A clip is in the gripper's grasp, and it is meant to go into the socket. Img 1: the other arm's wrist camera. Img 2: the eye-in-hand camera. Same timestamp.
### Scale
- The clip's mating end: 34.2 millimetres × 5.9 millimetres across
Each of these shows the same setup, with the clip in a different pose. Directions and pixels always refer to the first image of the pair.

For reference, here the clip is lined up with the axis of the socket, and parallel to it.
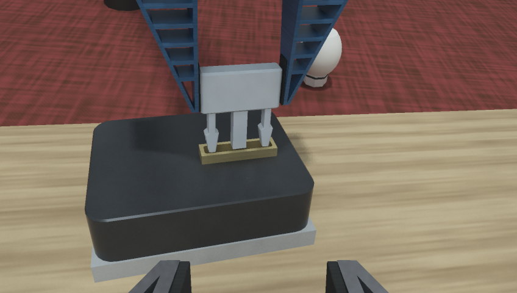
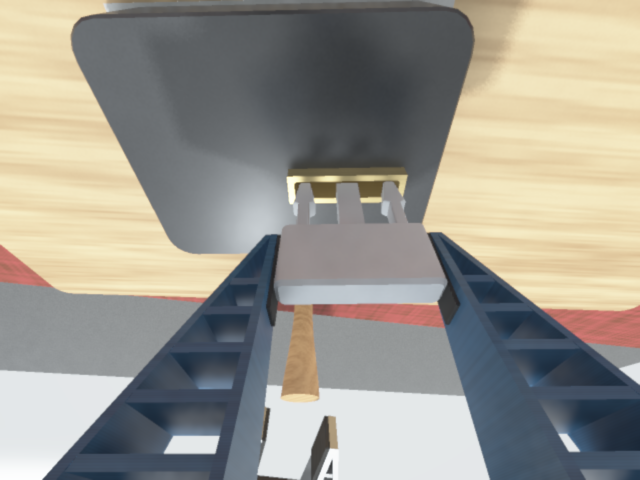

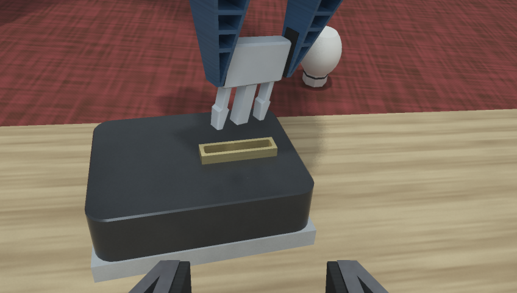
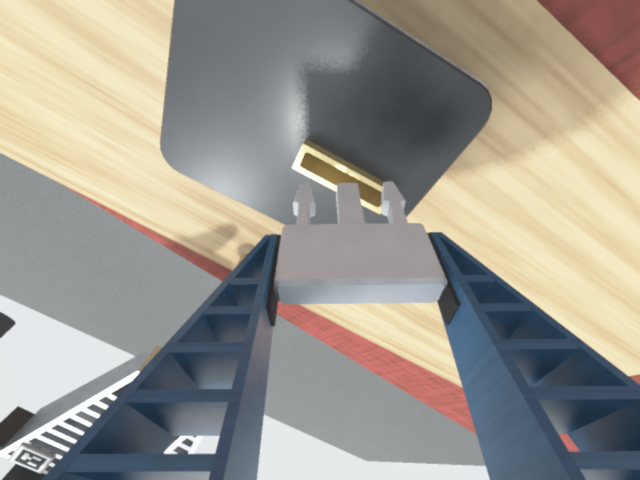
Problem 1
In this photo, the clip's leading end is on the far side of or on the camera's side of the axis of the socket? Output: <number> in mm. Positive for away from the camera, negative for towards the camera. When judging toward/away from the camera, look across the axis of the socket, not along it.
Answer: 3.4

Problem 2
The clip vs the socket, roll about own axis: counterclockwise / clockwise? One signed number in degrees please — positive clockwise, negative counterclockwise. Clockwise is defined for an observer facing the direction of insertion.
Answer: -27

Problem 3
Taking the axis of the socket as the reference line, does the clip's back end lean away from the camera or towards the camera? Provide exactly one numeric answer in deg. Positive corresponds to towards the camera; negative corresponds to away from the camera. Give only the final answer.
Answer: -2

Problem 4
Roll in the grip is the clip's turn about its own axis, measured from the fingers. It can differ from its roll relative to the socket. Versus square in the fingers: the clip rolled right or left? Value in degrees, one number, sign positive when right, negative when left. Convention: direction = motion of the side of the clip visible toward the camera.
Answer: 0
